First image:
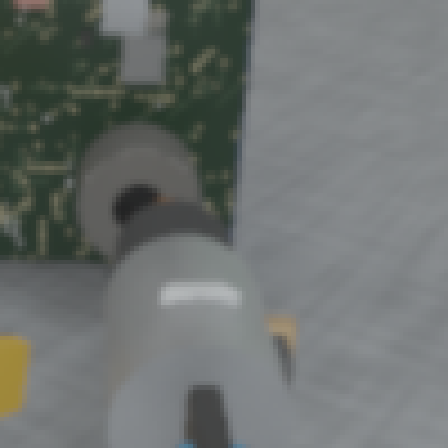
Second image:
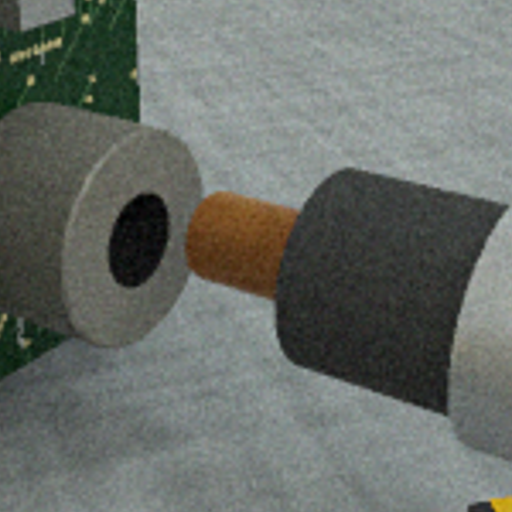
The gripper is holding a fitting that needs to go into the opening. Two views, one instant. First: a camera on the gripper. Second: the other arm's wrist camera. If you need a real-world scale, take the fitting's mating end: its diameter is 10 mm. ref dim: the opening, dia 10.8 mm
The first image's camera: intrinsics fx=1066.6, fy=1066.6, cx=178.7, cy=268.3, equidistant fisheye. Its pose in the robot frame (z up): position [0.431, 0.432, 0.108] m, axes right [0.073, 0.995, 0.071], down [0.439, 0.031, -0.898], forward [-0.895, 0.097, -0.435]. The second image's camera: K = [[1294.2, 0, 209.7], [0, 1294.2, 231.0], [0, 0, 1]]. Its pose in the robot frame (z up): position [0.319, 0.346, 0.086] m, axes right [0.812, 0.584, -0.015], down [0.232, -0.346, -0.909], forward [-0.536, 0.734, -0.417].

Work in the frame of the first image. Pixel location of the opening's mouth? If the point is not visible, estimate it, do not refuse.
(140, 209)
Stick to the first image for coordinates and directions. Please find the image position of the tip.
(168, 220)
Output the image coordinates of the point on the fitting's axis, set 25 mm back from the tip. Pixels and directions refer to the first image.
(177, 279)
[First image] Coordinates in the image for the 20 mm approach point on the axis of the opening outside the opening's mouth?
(144, 252)
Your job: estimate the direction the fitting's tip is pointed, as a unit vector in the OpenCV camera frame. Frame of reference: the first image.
[-0.07, -0.44, 0.90]
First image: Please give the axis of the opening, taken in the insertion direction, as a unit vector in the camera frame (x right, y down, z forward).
[-0.07, -0.44, 0.90]
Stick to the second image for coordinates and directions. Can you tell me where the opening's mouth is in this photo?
(139, 240)
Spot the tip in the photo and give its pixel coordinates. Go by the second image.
(211, 234)
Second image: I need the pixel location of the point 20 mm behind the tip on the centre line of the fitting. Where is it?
(372, 280)
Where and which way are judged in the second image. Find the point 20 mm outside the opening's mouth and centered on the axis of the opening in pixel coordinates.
(295, 287)
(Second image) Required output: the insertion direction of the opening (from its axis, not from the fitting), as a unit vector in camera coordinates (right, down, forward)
[-0.81, -0.23, 0.54]
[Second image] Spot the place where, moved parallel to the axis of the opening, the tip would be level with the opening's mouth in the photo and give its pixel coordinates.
(168, 221)
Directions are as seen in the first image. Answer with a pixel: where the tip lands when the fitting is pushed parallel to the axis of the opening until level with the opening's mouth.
(166, 209)
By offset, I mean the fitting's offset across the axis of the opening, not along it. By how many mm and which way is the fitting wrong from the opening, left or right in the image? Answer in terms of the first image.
5.2 mm right
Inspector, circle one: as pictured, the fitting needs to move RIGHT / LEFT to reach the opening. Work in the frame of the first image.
Left
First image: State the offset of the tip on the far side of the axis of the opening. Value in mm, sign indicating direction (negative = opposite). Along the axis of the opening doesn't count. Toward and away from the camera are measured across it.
0.7
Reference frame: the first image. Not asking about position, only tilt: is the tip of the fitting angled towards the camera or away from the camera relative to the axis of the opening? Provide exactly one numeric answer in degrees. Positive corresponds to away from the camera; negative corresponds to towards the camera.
0
